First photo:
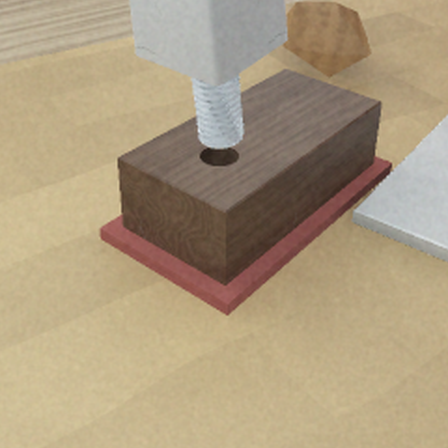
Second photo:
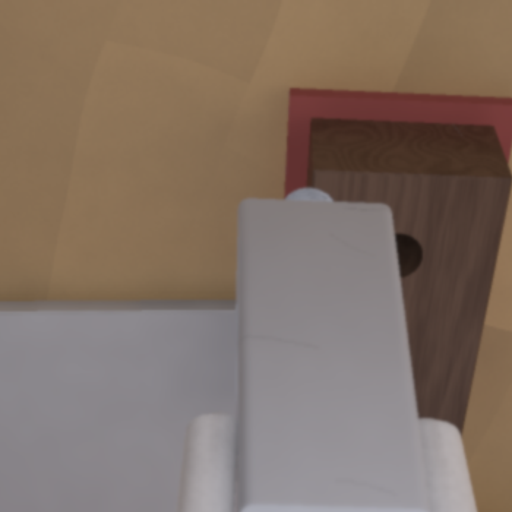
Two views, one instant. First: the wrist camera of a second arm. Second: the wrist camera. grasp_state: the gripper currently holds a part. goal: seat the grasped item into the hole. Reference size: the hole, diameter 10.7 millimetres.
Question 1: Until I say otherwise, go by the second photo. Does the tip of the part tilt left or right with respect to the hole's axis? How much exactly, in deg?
Left, 1°
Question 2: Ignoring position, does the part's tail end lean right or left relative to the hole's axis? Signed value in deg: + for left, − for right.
-1
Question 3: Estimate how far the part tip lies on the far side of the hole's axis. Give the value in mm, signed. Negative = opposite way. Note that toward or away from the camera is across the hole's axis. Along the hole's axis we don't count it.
-25.2
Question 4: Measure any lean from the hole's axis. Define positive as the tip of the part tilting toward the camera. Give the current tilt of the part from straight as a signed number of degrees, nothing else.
-8
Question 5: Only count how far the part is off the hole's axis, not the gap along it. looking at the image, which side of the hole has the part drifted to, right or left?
left
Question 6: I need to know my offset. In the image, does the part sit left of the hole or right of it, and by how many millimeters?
Left of it, 15.3 mm
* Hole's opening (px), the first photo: [219, 155]
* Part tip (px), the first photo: [221, 136]
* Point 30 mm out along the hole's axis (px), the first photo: [220, 53]
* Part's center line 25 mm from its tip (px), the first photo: [211, 33]
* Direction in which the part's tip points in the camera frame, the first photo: [0.04, 0.81, 0.59]
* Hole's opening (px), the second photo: [396, 256]
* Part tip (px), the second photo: [307, 214]
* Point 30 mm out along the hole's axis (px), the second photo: [410, 346]
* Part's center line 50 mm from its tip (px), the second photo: [317, 365]
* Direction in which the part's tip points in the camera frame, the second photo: [-0.02, -0.50, 0.87]
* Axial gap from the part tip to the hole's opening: 23.2 mm
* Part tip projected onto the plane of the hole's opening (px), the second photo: [305, 151]
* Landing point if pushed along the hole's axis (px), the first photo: [220, 222]
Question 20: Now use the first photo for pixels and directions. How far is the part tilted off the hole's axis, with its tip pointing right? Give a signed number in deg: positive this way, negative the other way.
5
